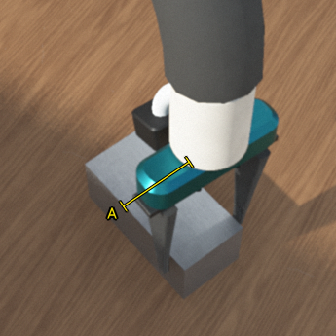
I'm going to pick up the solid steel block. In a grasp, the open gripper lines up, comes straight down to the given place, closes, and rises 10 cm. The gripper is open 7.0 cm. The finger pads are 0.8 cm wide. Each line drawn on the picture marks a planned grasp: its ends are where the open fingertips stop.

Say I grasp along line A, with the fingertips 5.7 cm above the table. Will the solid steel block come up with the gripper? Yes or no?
No
